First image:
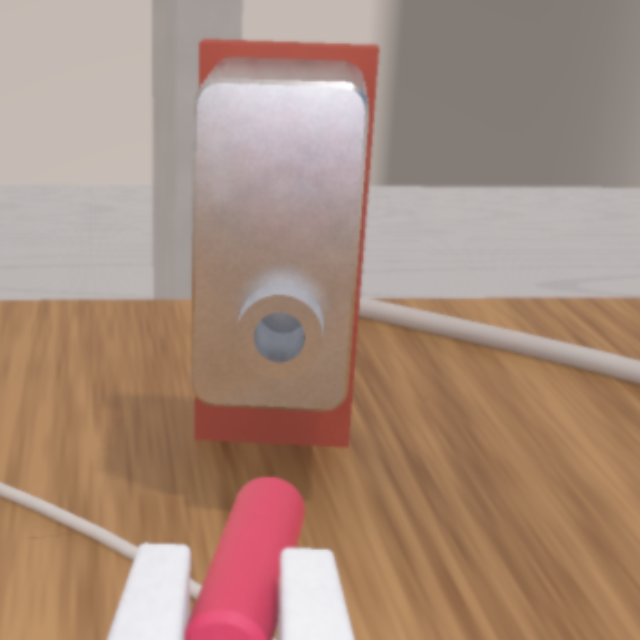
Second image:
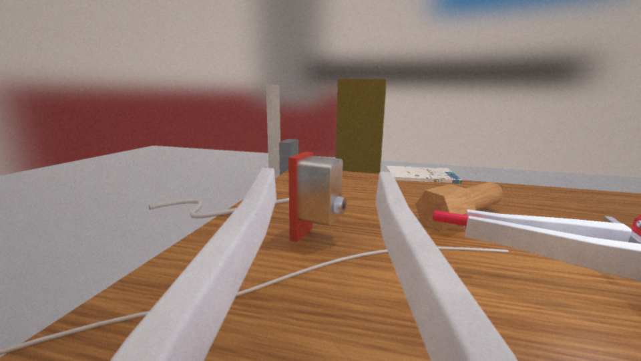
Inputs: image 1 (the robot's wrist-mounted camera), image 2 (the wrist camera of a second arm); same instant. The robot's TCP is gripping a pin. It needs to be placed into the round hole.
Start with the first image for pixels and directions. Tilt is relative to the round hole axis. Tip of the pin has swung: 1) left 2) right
2
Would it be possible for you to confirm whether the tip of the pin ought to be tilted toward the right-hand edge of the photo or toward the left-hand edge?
It ought to be tilted toward the left-hand edge.
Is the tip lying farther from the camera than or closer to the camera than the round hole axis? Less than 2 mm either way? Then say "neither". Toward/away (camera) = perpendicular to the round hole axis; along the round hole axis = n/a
closer
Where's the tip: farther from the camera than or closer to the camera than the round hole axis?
closer
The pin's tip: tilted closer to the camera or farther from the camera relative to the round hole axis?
farther
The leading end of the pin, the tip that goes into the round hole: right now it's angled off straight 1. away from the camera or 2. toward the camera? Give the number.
1
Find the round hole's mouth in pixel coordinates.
(279, 337)
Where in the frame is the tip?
(270, 507)
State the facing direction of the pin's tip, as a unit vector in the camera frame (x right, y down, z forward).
[0.15, -0.44, 0.89]
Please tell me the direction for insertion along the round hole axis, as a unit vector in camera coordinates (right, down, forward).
[0.07, -0.48, 0.87]
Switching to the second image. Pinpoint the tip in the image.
(433, 215)
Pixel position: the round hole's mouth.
(344, 205)
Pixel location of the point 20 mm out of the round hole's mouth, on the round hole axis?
(363, 209)
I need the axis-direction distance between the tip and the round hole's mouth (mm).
82.8 mm
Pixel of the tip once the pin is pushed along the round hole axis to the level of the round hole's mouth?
(344, 201)
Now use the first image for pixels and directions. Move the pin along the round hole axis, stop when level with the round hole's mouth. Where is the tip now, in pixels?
(290, 316)
